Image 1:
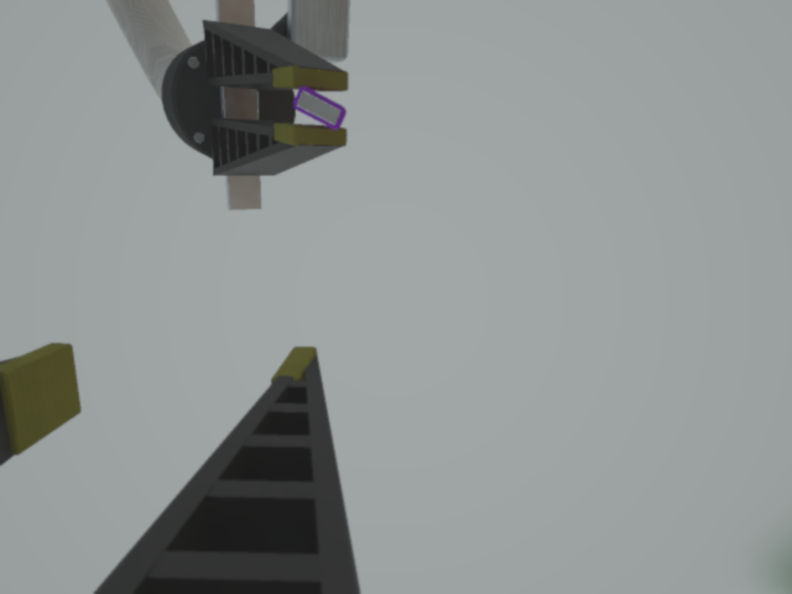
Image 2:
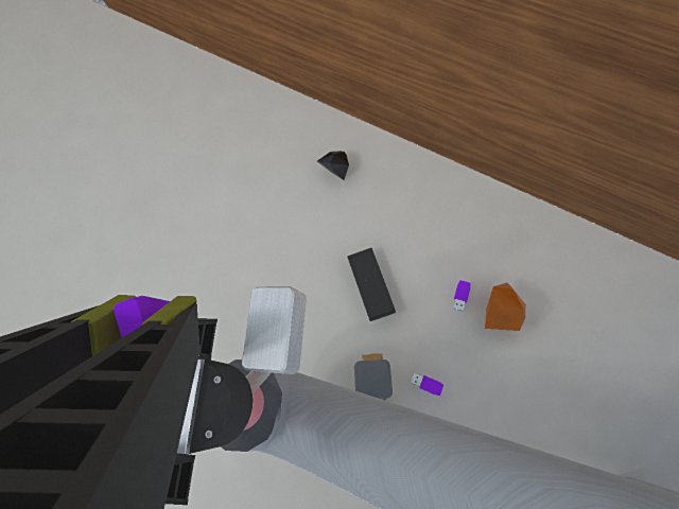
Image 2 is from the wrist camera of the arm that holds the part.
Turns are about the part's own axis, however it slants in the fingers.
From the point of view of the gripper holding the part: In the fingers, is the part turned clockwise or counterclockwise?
counterclockwise
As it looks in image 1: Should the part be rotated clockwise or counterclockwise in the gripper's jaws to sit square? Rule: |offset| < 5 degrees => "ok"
counterclockwise
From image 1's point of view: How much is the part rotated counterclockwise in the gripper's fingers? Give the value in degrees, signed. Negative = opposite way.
-23
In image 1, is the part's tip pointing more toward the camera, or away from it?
toward
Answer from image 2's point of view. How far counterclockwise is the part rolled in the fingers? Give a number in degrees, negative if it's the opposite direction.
23
